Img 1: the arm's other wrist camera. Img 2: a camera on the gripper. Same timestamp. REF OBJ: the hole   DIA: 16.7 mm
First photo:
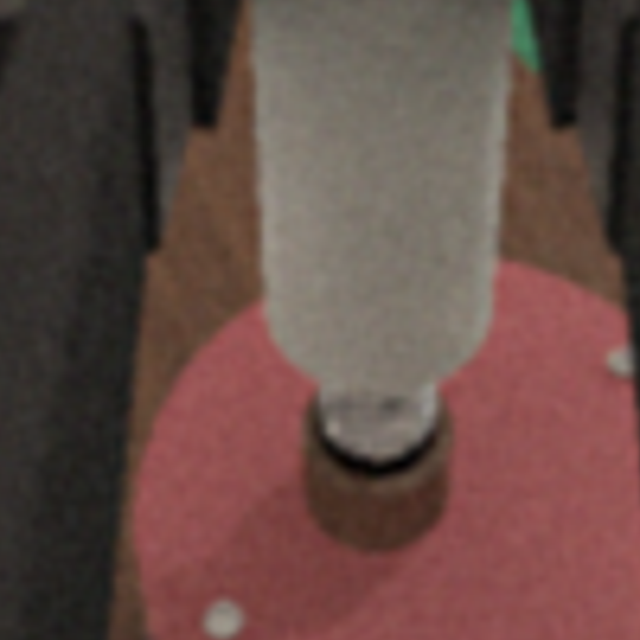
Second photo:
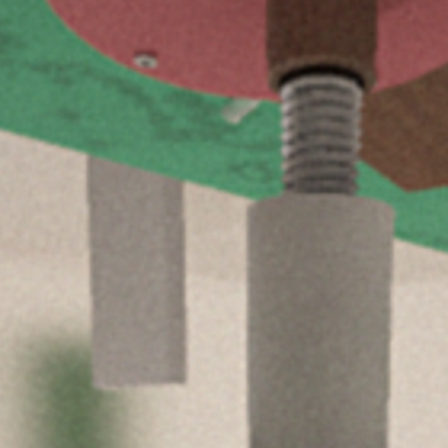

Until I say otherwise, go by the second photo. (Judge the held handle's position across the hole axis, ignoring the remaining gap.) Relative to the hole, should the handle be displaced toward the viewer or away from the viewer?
Toward the viewer
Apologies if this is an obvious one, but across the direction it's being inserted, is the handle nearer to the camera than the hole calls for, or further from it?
further
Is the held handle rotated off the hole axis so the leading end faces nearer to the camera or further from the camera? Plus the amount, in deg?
nearer, 2 deg
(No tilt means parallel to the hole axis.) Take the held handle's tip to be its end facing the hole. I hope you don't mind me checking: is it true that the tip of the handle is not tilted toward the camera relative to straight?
No
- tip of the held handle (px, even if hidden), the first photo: (377, 410)
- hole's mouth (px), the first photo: (377, 425)
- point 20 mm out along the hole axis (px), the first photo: (377, 331)
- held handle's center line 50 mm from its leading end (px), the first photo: (380, 142)
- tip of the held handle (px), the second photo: (321, 91)
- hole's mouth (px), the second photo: (321, 84)
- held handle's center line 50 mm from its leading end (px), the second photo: (318, 357)
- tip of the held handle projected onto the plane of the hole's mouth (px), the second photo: (321, 88)
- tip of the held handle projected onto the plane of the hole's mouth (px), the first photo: (377, 412)
